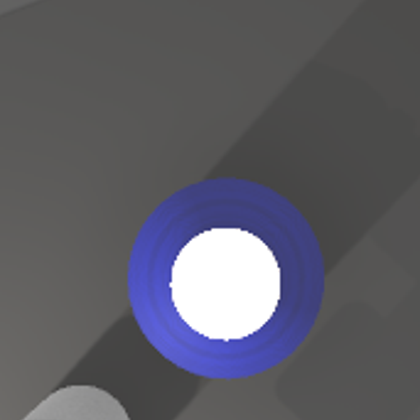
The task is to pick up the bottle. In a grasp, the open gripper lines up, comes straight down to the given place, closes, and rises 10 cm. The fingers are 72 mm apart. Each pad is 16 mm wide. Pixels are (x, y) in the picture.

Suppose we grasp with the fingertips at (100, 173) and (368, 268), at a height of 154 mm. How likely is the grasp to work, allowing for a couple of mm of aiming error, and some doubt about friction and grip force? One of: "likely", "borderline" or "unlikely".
unlikely
